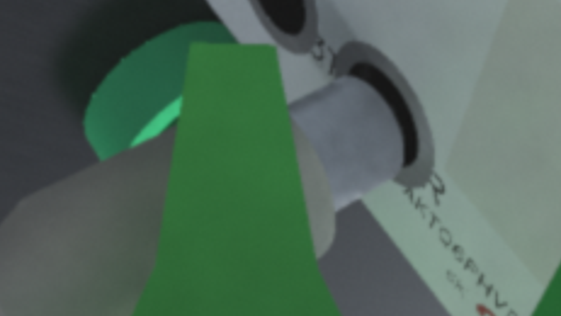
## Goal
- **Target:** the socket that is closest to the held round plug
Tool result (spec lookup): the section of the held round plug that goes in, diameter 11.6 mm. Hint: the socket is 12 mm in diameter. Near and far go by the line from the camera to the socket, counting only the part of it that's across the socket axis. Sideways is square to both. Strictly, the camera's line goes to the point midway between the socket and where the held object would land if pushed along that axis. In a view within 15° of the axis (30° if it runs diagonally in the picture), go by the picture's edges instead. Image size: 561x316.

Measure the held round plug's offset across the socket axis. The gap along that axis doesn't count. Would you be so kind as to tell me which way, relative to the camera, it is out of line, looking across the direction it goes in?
Away from the camera

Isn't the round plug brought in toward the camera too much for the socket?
No

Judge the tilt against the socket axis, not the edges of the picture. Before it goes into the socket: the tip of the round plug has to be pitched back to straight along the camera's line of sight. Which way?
Toward the lens

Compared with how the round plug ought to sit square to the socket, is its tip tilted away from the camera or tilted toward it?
Away from the camera
